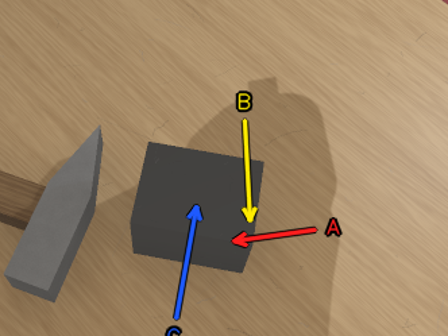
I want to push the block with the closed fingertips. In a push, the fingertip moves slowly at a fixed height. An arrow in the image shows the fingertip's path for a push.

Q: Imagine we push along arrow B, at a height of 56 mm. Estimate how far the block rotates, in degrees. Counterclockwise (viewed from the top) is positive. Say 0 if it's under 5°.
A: -44
